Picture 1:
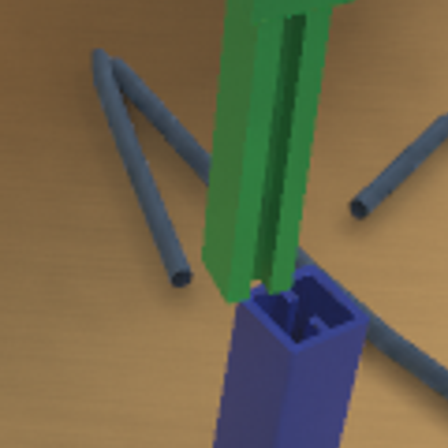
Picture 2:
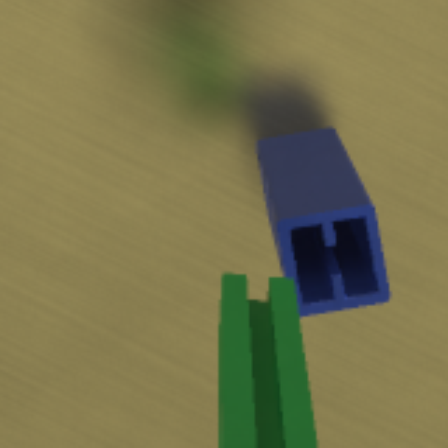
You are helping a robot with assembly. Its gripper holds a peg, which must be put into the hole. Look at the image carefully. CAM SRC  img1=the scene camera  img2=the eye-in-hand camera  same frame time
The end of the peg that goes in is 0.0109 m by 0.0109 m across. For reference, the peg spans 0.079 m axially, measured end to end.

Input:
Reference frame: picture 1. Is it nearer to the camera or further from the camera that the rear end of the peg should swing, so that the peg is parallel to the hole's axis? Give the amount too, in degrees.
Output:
further, 2.0°

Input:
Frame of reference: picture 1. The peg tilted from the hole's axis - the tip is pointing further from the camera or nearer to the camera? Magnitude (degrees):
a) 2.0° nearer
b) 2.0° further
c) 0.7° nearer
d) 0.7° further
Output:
b

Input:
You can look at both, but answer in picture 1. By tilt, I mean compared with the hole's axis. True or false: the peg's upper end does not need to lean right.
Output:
false

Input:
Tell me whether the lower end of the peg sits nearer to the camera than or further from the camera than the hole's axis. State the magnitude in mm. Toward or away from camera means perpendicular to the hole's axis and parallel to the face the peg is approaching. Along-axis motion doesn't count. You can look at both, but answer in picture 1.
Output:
nearer, 9.6 mm

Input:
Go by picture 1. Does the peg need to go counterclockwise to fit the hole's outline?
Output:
Yes

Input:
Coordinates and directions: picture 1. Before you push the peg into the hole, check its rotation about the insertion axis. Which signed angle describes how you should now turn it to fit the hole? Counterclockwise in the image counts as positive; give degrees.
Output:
+13.4°

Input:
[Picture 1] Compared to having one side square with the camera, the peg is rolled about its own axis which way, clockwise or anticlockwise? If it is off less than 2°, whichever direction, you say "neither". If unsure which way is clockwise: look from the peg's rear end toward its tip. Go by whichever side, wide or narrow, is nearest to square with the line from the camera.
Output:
anticlockwise

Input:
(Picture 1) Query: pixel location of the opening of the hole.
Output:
(303, 307)

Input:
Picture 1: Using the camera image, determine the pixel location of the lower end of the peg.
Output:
(246, 274)

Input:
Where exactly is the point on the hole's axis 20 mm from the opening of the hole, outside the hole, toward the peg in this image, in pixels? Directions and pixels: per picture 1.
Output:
(322, 214)

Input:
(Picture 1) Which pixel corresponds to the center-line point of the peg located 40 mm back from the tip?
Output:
(270, 69)

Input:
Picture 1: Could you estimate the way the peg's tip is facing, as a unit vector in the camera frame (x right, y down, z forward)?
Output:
[0.03, 0.62, 0.78]

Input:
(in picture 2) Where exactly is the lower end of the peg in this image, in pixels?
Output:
(255, 310)

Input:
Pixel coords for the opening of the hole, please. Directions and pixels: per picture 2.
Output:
(333, 261)

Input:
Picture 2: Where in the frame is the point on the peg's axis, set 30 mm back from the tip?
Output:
(262, 410)

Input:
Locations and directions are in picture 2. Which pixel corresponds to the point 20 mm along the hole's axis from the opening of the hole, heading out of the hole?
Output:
(352, 312)

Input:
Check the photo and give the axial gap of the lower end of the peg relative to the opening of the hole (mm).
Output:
13.5 mm

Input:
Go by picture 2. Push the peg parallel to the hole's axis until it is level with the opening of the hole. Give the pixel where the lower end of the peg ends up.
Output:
(249, 276)

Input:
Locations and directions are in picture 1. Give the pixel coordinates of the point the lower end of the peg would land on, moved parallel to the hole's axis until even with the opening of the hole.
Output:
(235, 336)

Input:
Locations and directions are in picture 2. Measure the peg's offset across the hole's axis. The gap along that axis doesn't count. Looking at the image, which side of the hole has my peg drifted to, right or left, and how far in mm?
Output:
Left, 13.8 mm
